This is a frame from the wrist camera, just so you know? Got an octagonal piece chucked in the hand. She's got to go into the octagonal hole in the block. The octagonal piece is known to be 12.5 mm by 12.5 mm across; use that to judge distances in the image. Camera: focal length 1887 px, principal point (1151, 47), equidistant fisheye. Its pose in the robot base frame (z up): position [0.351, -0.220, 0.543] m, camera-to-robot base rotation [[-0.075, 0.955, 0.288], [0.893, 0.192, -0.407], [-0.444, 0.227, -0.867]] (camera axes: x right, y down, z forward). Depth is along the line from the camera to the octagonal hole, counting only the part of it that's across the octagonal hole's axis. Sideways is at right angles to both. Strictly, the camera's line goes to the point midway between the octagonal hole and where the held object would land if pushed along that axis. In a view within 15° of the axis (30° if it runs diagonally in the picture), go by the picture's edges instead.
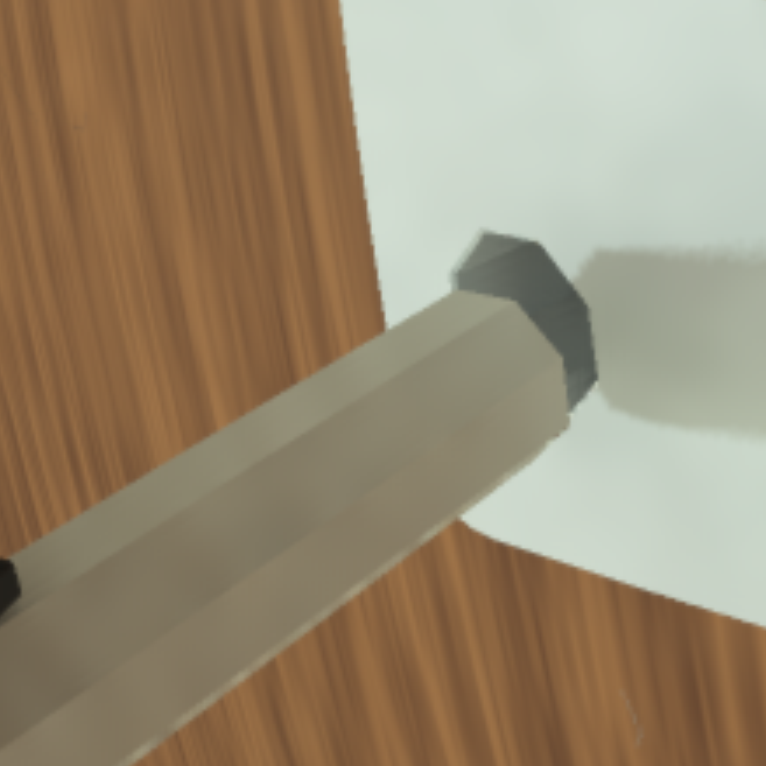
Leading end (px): (494, 376)
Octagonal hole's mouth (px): (521, 327)
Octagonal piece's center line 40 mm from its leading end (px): (100, 642)
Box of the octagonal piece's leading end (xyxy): [424, 291, 568, 458]
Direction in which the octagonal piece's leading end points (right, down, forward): [0.30, -0.25, 0.92]
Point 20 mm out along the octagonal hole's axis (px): (326, 423)
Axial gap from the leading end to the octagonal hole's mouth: 8.4 mm
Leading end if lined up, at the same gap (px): (443, 366)
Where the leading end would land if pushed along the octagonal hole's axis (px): (572, 336)

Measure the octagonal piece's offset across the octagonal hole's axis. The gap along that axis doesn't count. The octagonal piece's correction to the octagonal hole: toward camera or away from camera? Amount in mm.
Away from camera, 5.1 mm.

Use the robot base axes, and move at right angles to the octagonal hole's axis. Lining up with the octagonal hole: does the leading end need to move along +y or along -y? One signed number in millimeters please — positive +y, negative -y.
-5.5

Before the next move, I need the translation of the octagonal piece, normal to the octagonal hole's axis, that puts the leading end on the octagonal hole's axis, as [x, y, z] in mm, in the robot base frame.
[1.0, -5.5, 0.0]

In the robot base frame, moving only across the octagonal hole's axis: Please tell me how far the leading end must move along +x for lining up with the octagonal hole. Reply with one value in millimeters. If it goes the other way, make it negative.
1.0

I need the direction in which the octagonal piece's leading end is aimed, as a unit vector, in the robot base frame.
[0.01, -0.16, -0.99]

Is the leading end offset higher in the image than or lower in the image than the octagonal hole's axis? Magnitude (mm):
Lower, 2.3 mm

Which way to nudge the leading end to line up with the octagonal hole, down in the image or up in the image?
Up

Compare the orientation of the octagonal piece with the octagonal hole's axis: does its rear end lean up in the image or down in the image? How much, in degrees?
Down, 4.6°

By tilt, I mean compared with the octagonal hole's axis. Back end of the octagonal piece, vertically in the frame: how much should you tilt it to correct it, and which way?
4.6°, up

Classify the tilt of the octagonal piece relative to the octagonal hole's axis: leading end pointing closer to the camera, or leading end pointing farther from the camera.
Farther
